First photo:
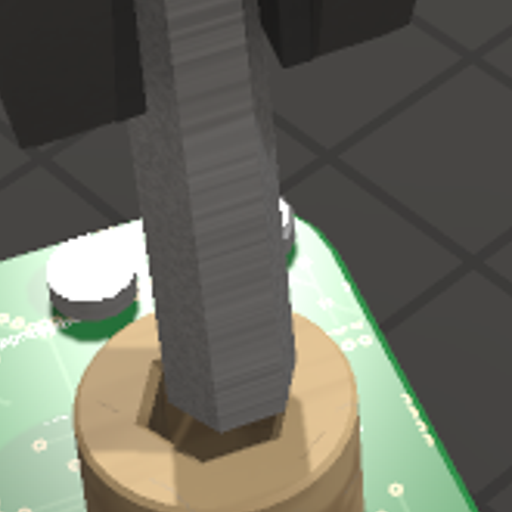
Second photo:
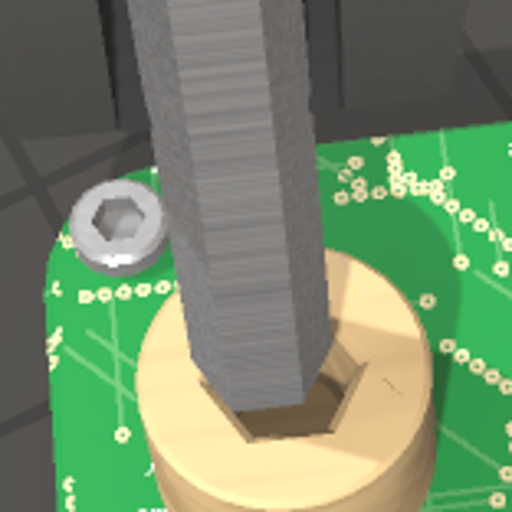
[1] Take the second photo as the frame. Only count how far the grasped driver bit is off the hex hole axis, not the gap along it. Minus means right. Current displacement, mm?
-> 1.1 mm

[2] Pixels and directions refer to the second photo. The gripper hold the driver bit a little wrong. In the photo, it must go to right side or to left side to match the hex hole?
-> Right side
